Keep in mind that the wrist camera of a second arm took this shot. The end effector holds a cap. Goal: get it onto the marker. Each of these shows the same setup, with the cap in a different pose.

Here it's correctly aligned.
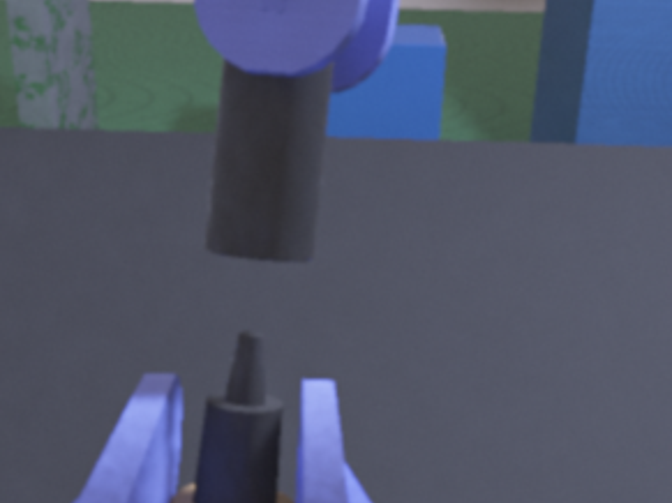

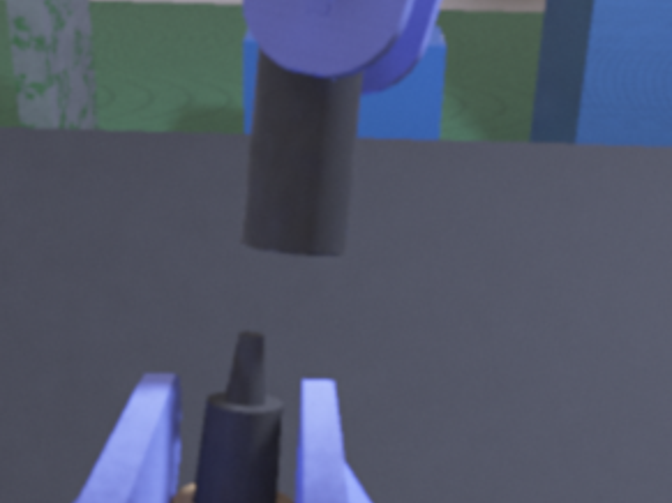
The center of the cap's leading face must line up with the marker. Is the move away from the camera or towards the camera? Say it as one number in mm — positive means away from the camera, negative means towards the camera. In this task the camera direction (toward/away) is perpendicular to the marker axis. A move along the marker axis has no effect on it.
-5
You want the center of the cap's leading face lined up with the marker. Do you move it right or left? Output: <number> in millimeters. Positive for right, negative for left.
-5
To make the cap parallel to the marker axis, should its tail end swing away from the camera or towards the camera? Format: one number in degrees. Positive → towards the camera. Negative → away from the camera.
-2
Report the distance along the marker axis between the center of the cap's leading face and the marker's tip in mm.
13 mm

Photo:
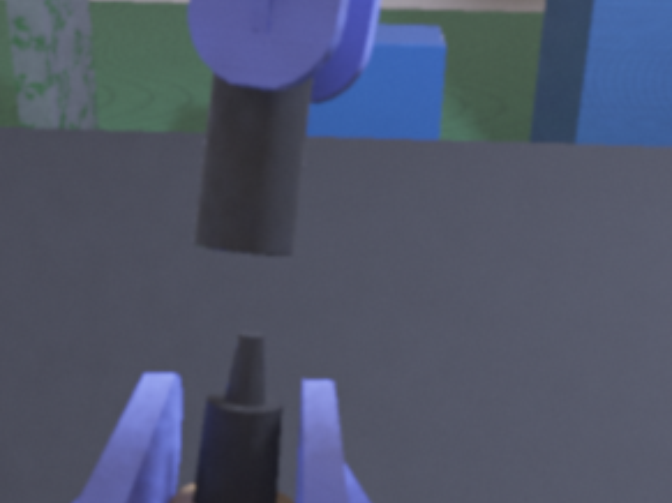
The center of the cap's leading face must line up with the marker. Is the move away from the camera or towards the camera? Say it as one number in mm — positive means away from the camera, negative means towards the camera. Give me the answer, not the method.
-13
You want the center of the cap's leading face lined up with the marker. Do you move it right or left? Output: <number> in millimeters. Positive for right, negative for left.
+3
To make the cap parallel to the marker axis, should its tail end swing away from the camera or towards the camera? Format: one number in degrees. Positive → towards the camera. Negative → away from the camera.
+2
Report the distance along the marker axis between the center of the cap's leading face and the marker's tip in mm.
11 mm
